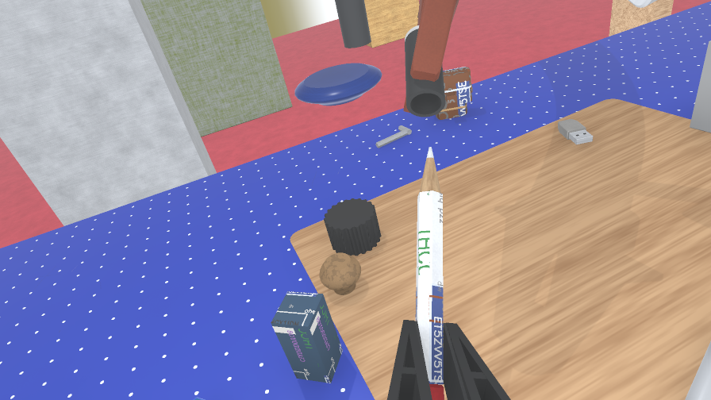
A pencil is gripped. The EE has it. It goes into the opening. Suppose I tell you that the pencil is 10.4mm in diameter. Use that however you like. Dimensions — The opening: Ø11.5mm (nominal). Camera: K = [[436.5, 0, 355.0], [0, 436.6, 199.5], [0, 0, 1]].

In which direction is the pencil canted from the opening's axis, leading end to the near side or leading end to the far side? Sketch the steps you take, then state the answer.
If it were straight, the pencil would be seen about 53° from end-on
It's seen about 63° from end-on
Its tail end leans 63 - 53 = 10° to the far side, so its leading end points to the near side
=> near side
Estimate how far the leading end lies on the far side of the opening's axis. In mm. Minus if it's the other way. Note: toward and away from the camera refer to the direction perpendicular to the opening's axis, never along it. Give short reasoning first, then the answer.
Leading end at [430, 147], opening at [425, 104]
Gap along the axis ≈ 3.0 mm
Pushed straight in, it lands at [429, 141]
Its miss has a component of 37.7 px to the far side
Scale that way ≈ 1.65 px/mm
Offset = 37.7 / 1.65 = 22.8 mm
=> 22.8
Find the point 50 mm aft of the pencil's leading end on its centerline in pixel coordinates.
[429, 267]
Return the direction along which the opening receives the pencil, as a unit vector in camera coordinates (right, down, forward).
[0.04, -0.86, 0.50]
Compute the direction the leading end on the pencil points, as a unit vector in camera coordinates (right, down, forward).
[0.06, -0.94, 0.34]
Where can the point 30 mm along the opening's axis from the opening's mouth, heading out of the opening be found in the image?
[429, 171]
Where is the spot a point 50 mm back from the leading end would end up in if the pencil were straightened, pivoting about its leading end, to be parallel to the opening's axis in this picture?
[437, 260]
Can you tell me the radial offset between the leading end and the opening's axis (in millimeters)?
22.8 mm
